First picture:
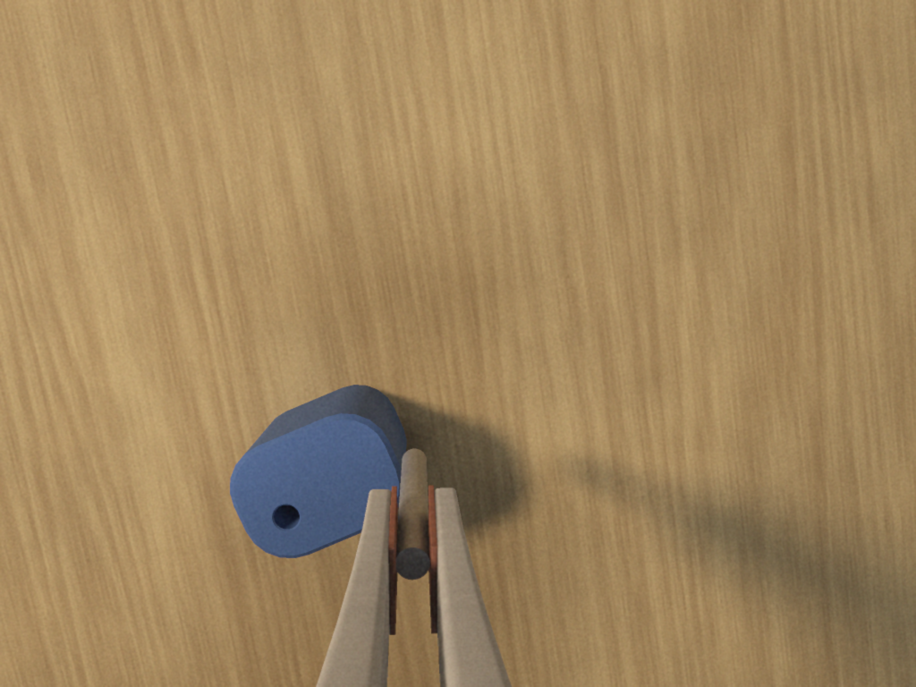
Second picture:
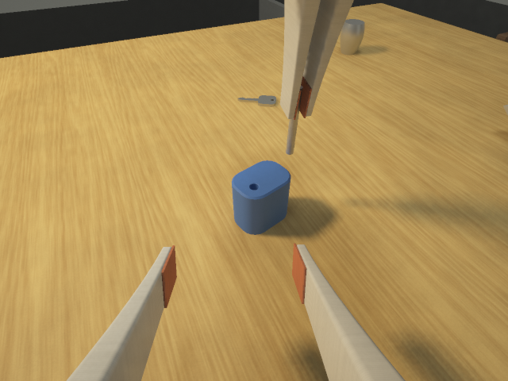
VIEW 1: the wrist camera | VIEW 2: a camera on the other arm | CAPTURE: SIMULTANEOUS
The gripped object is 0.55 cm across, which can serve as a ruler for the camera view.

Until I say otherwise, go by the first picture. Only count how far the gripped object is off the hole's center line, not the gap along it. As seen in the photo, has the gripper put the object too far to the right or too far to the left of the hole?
It has put it too far to the right.

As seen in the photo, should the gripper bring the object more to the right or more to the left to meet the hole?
It should bring it more to the left.

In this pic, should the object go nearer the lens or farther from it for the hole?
Farther

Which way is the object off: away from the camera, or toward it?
toward

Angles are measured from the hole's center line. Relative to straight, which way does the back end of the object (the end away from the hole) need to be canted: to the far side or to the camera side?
Camera side

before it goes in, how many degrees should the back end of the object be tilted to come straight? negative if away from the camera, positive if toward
+2°

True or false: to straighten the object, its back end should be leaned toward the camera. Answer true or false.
true
